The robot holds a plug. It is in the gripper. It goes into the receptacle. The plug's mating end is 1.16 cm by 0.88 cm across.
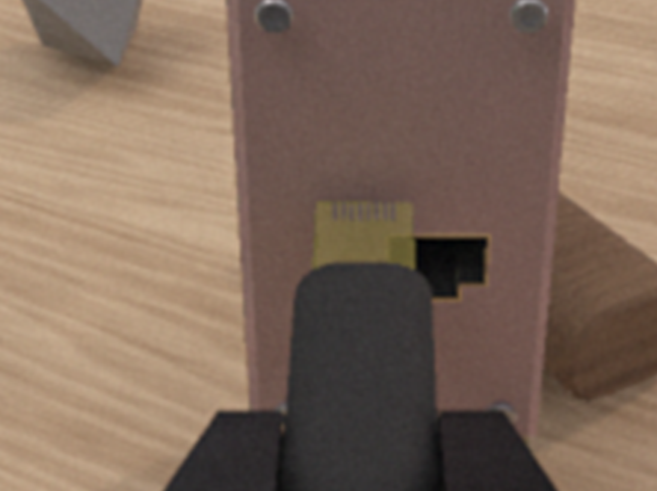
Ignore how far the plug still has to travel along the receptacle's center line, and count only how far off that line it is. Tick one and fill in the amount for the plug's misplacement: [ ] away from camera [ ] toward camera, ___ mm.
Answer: Toward camera, 7.6 mm
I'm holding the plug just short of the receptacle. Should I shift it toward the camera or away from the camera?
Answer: I should shift it away from the camera.
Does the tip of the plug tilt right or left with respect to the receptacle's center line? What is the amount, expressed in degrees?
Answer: 1.0 degrees right
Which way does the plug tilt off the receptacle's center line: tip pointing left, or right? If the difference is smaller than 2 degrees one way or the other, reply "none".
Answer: none
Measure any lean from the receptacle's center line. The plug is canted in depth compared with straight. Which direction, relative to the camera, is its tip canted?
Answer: Toward the camera
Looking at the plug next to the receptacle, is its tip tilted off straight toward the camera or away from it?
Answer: Its tip is tilted off toward the camera.
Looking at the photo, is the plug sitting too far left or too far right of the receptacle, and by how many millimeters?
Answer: Too far left, 8.9 mm
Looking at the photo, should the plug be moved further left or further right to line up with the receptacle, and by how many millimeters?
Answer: Further right, 8.9 mm
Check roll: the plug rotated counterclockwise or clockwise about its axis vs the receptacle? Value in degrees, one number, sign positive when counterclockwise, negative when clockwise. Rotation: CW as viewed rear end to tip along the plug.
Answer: 0.0
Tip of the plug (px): (364, 222)
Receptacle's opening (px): (437, 260)
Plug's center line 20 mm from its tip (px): (362, 332)
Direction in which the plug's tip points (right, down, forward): [0.01, -0.62, 0.79]
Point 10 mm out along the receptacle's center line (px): (441, 307)
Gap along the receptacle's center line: 2.0 mm
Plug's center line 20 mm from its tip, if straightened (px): (364, 319)
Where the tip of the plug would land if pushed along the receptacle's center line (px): (364, 213)
